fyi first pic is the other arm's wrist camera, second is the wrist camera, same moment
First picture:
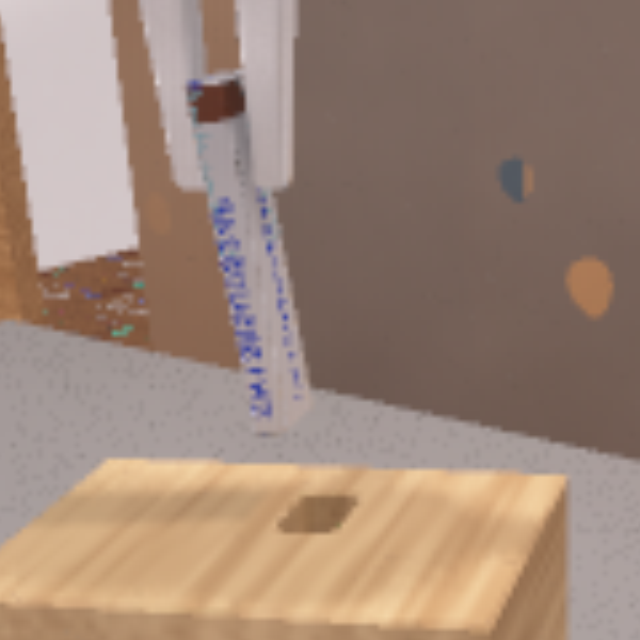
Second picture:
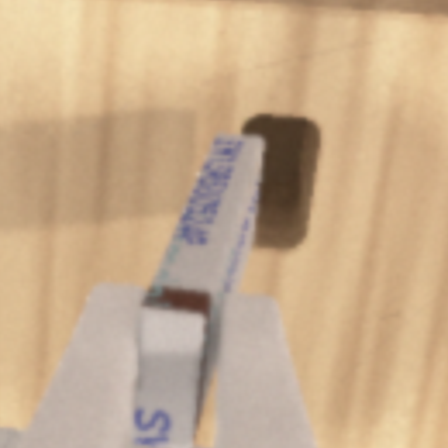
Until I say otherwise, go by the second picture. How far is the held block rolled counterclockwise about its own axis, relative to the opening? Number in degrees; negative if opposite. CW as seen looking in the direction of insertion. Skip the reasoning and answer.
1
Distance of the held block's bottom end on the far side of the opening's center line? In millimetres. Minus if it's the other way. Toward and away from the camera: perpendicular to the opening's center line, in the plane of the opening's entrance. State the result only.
-5
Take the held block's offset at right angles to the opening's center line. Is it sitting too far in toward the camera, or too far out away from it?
Too far in toward the camera
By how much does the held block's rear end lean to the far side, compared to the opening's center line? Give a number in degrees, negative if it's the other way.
-1
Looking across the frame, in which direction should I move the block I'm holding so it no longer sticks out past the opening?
To the right.
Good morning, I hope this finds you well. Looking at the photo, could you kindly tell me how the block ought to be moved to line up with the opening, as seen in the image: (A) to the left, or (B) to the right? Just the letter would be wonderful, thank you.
B
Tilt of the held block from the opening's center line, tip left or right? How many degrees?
Right, 7 degrees
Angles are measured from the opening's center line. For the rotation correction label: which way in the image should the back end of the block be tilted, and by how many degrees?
Right, 7°
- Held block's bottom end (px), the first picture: (285, 421)
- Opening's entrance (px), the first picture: (317, 511)
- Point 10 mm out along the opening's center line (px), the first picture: (313, 460)
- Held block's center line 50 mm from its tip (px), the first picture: (229, 140)
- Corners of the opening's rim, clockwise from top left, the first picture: (304, 491), (363, 493), (331, 533), (269, 530)
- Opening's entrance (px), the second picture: (274, 184)
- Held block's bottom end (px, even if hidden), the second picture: (234, 188)
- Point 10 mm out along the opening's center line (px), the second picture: (276, 208)
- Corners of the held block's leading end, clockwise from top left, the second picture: (220, 136), (259, 140), (248, 239), (211, 235)
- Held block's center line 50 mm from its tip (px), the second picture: (180, 340)
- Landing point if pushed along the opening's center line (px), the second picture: (235, 152)
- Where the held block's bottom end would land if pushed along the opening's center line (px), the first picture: (292, 502)
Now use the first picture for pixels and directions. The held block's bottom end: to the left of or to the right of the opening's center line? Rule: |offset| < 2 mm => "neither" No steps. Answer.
Left
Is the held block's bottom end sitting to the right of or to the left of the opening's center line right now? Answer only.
Left
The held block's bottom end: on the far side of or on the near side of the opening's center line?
Far side
